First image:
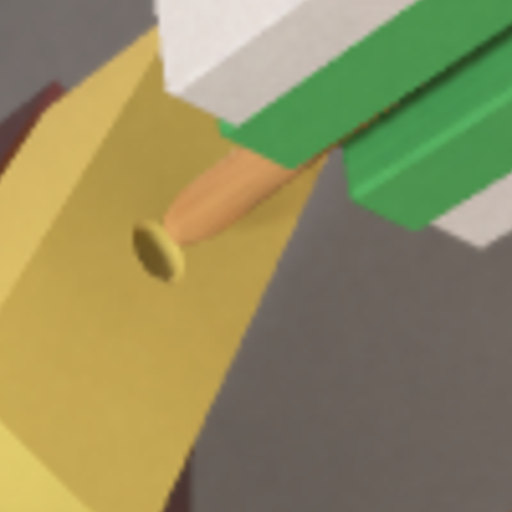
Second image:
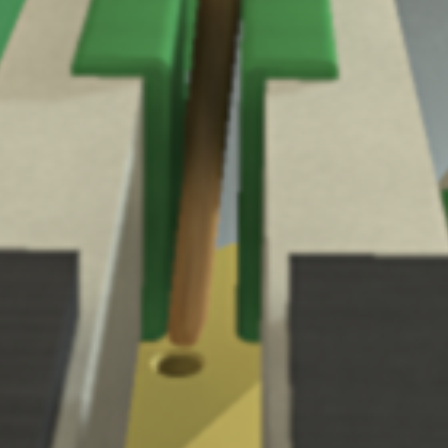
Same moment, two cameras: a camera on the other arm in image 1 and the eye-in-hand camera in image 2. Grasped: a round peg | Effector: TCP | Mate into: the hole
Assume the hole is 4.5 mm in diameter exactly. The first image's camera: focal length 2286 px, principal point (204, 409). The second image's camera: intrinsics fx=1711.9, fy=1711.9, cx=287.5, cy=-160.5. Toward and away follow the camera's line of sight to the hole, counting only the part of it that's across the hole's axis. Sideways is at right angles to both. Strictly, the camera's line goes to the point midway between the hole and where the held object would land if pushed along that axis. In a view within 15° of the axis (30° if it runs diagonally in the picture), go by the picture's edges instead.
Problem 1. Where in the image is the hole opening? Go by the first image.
(158, 251)

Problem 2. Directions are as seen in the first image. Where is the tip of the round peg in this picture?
(177, 229)

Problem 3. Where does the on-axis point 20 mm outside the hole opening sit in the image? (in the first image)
(349, 123)

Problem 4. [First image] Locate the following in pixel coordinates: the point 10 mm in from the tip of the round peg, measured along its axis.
(263, 165)

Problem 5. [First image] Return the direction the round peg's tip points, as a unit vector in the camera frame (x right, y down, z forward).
[-0.63, 0.41, 0.66]

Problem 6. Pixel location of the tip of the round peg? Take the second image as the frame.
(183, 339)

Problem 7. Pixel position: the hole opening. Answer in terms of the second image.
(178, 362)

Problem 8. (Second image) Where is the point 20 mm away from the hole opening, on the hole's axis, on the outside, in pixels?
(180, 172)

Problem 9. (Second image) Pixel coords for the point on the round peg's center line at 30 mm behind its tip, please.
(214, 46)

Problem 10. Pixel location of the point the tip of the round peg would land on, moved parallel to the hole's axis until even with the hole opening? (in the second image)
(183, 365)

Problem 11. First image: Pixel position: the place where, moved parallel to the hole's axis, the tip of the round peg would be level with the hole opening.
(153, 245)

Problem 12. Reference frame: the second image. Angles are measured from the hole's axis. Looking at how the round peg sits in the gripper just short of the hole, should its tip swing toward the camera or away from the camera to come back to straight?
Its tip should swing 2° away from the camera.

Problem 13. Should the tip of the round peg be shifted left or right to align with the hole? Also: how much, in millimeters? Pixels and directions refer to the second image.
0 mm

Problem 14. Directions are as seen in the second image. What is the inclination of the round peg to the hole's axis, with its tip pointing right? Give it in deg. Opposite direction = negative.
-5

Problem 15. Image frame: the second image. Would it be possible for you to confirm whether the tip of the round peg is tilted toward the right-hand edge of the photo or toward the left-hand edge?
It is tilted toward the left-hand edge.
